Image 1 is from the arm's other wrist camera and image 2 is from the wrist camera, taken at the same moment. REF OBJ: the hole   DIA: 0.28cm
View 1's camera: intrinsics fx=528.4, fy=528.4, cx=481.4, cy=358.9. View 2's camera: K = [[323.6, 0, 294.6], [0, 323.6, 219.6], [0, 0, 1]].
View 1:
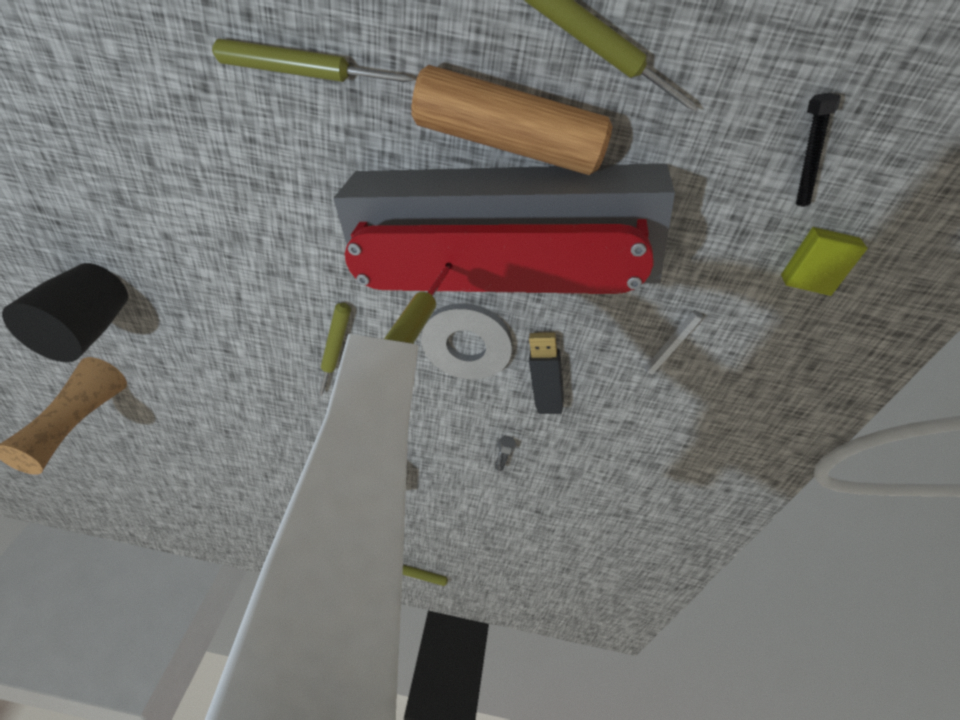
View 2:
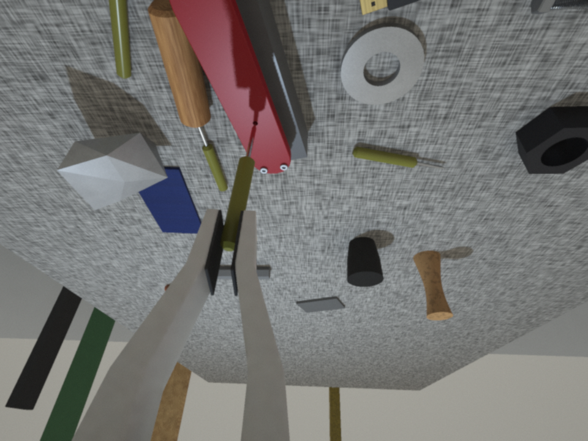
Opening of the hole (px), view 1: (449,265)
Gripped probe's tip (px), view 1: (448,266)
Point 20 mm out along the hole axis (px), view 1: (436,298)
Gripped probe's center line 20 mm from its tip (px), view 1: (430,294)
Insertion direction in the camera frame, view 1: [0.15, -0.66, 0.73]
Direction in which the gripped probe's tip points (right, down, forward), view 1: [0.25, -0.59, 0.77]
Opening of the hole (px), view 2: (255,123)
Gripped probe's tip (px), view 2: (255,123)
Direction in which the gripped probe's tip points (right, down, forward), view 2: [0.10, -0.87, 0.48]
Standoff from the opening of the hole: 0.2 mm
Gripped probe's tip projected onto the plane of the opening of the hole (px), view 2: (255,123)
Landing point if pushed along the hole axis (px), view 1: (449,265)
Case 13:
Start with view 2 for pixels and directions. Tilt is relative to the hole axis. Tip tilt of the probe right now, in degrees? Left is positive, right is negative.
-2°
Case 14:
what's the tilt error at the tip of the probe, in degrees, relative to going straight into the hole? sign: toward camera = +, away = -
+7°
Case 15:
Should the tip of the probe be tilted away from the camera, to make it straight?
Yes
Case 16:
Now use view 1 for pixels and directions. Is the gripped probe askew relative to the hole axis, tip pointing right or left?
Right
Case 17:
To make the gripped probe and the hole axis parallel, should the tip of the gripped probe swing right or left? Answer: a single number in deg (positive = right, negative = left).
-7
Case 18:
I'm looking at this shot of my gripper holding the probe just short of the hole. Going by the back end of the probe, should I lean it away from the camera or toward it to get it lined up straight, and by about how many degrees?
Away from the camera, 2°
